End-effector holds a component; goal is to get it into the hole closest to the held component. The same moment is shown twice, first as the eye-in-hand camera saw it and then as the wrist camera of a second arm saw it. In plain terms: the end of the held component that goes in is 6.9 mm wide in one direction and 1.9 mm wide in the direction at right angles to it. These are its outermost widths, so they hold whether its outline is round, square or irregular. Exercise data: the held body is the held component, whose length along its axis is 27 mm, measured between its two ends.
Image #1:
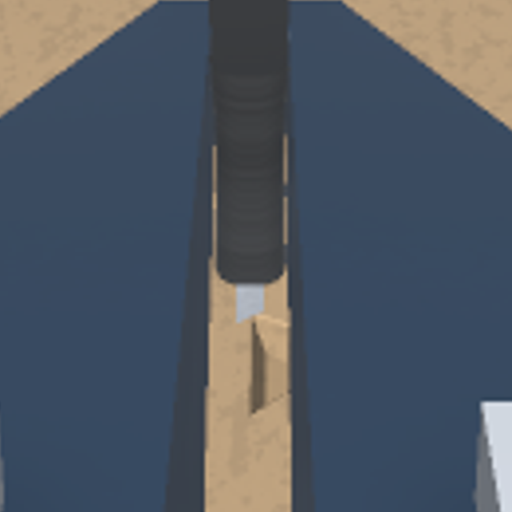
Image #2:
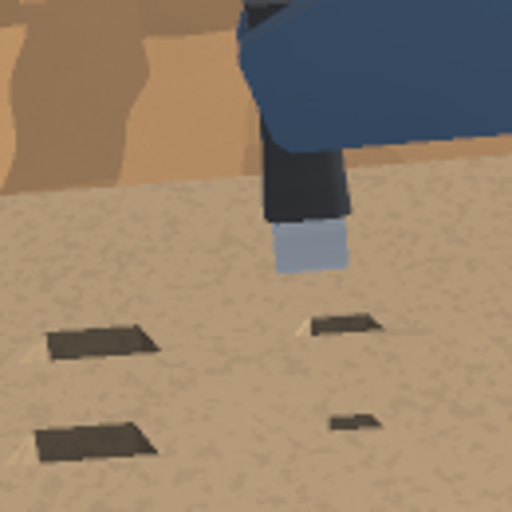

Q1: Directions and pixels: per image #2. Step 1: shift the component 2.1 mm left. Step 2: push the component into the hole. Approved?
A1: Not yet. That move goes the wrong way. Swing the component's tail end 11 degrees towards the camera, pivoting on its tip. Move the component 2.1 mm right. Then guide it straight in.
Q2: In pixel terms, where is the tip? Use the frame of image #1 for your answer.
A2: (251, 283)
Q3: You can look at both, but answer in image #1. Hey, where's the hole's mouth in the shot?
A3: (269, 360)
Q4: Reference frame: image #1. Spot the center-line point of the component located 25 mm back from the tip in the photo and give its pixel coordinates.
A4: (249, 46)
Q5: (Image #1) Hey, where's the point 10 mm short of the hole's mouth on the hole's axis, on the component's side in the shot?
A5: (241, 283)
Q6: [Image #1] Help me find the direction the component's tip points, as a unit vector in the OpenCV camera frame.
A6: [0.00, 0.73, 0.68]
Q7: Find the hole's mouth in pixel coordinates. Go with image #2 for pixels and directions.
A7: (338, 323)
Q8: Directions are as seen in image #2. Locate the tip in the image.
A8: (312, 267)
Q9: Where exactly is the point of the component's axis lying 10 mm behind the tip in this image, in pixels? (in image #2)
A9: (303, 170)
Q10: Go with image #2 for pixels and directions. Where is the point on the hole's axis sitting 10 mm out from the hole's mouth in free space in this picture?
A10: (332, 238)
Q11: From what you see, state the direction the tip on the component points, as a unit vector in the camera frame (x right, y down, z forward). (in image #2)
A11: [0.09, 0.97, 0.24]
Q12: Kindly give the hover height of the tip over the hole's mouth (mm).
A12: 6.8 mm
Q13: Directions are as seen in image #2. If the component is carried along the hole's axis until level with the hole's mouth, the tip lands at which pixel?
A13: (316, 325)
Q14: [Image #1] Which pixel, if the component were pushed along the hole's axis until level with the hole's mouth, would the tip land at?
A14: (269, 334)
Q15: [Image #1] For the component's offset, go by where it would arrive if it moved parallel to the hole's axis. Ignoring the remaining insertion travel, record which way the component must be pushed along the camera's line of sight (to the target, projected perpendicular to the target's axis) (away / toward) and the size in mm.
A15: Toward, 2.0 mm
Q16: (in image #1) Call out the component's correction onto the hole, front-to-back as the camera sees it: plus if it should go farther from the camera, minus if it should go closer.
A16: -2.0 mm
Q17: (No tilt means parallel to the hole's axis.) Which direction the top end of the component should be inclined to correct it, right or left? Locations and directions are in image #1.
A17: It should be inclined to the left.
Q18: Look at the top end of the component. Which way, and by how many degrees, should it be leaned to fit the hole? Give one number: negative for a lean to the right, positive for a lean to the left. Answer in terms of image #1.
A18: +11°
